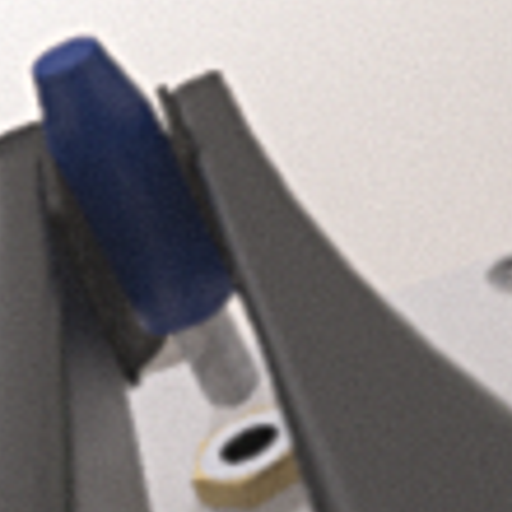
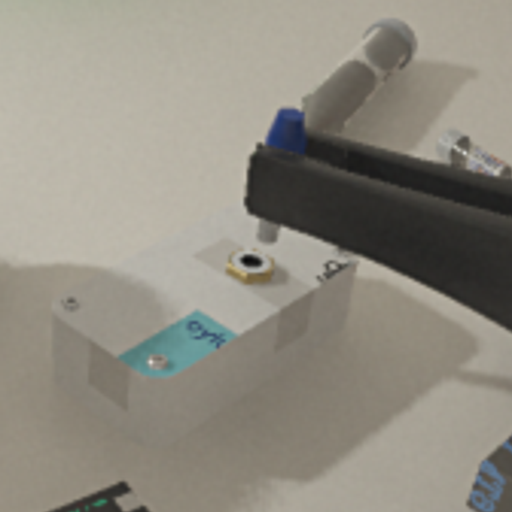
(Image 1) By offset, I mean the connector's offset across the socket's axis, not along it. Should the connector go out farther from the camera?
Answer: Yes

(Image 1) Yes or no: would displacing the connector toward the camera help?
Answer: No

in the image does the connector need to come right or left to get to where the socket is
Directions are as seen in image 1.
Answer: left

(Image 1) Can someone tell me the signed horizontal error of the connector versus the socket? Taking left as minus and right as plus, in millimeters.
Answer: +1.2 mm

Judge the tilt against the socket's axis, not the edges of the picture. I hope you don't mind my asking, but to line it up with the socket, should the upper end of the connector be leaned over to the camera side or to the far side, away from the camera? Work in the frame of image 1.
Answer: Far side

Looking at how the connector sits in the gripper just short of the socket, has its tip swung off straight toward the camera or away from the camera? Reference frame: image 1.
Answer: Its tip has swung 3° away from the camera.
